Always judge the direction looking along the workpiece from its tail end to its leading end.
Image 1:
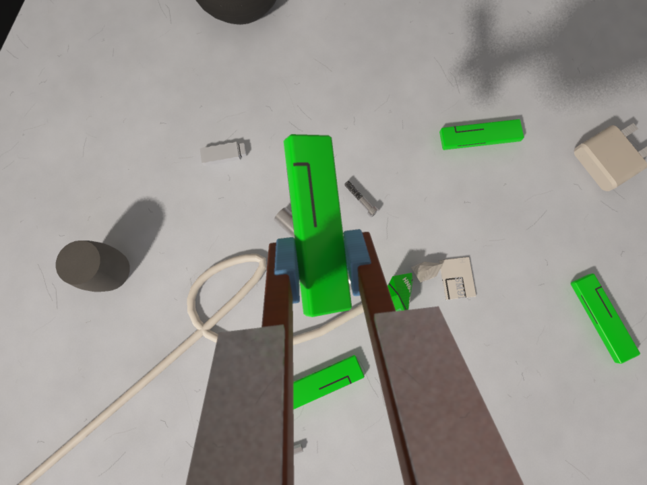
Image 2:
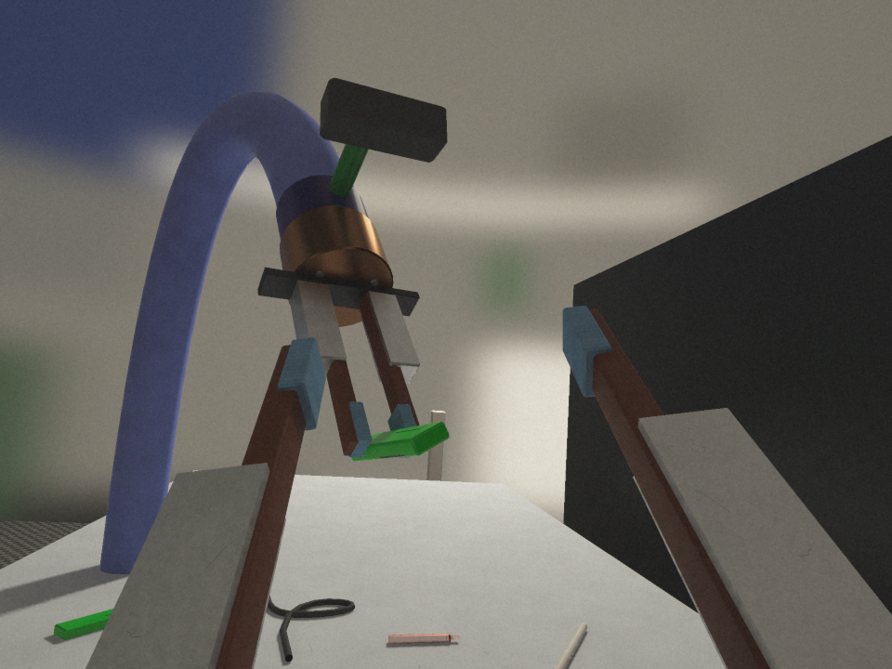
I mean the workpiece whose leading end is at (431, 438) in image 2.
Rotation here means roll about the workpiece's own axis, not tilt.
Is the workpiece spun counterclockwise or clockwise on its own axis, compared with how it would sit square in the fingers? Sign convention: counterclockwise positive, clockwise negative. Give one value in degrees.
-26
